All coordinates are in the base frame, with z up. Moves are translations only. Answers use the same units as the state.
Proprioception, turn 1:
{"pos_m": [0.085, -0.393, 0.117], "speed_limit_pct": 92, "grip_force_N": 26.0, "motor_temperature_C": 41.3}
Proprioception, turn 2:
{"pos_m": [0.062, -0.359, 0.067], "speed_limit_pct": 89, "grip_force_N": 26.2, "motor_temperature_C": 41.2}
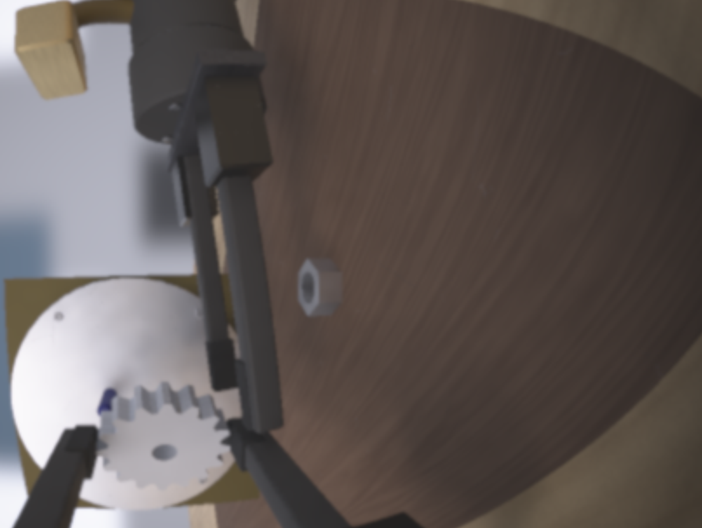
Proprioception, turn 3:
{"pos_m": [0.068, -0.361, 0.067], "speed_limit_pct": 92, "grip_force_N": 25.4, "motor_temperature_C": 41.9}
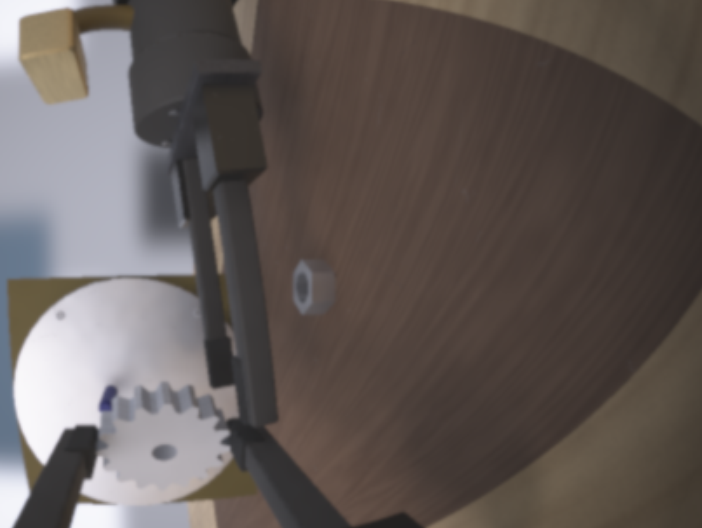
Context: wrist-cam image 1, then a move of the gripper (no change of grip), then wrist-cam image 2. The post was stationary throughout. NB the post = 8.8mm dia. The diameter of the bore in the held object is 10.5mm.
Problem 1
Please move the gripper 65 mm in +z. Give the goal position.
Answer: [0.068, -0.361, 0.132]

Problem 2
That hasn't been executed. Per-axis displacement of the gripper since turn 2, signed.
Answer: [0.006, -0.002, 0.000]

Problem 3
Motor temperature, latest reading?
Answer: 41.9 C
